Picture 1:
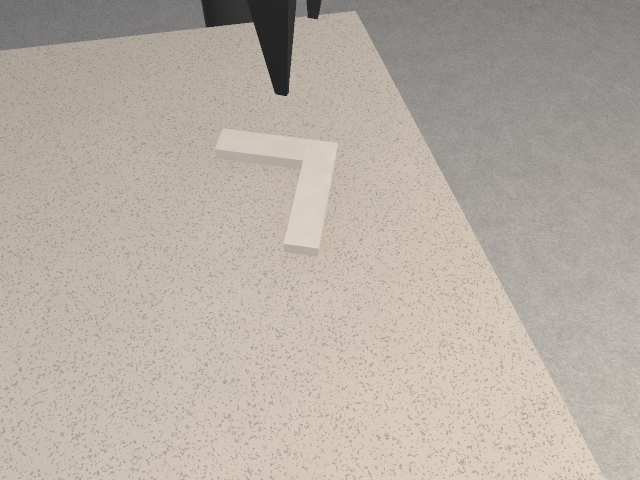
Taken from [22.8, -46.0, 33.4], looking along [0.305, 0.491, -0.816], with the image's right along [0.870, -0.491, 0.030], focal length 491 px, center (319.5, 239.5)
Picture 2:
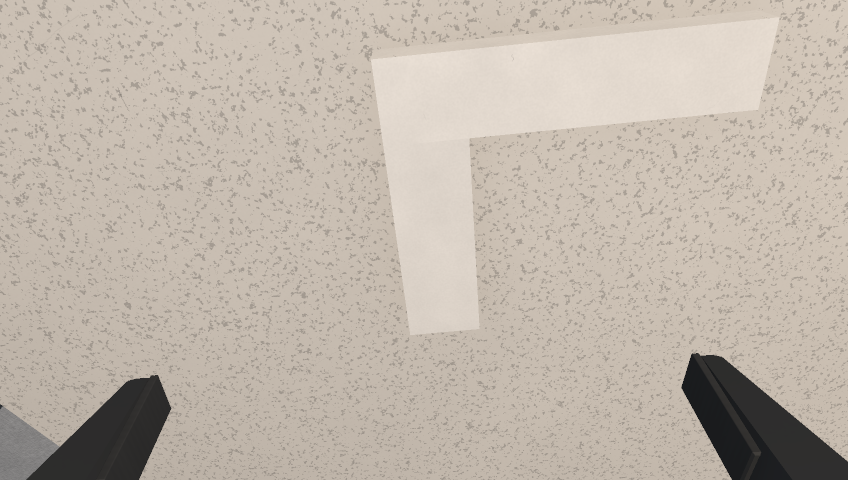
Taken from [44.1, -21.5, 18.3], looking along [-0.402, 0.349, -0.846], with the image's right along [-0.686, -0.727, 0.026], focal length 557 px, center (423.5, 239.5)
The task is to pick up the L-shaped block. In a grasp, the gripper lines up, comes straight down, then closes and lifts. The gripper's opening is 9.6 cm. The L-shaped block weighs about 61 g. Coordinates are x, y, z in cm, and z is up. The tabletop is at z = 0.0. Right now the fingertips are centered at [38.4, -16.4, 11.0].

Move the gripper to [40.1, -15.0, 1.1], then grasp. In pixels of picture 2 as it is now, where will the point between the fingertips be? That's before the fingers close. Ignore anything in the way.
[349, 154]

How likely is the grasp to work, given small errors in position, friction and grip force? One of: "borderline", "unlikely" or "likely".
borderline
